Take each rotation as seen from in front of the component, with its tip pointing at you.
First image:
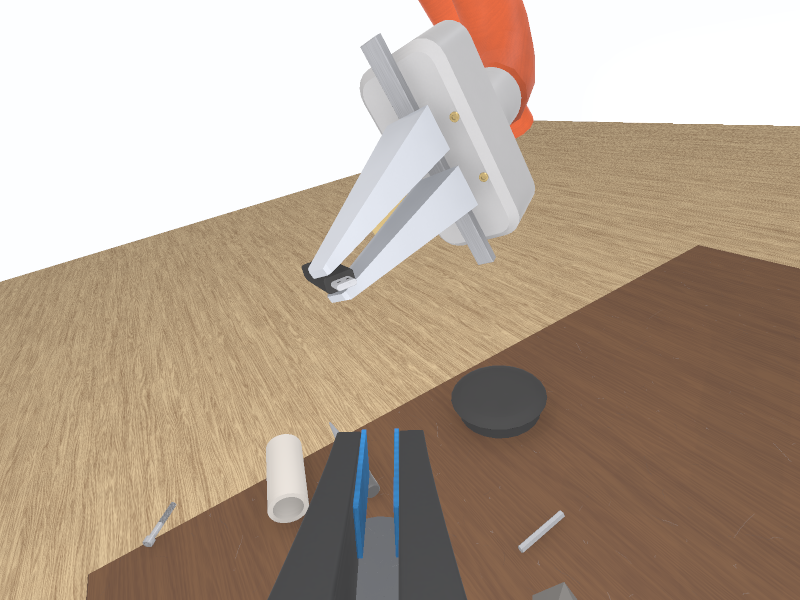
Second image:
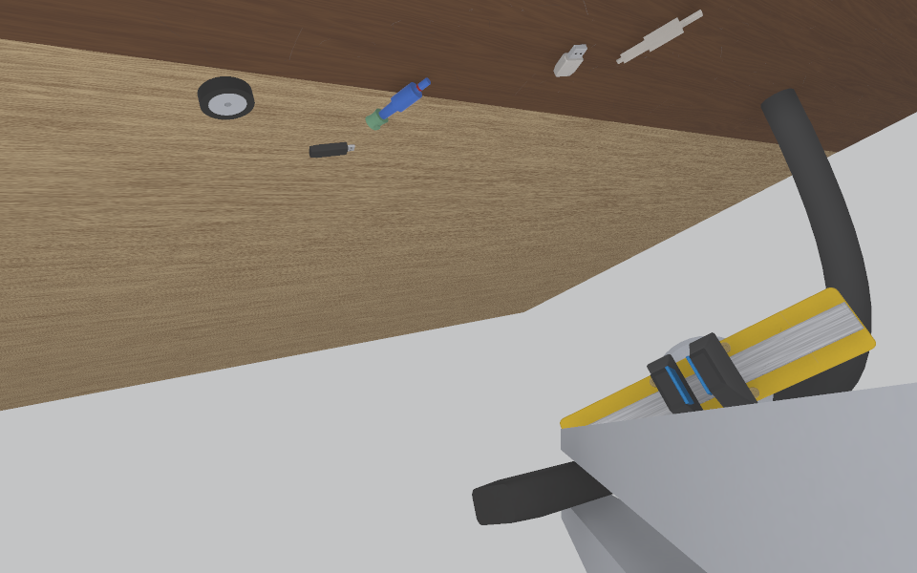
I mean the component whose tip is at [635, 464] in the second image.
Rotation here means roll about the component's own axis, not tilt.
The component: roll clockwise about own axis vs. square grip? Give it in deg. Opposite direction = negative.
+17.5

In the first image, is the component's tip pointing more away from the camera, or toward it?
Toward

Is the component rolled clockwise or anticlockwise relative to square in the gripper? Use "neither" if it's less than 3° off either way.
Clockwise

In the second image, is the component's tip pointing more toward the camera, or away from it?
Away
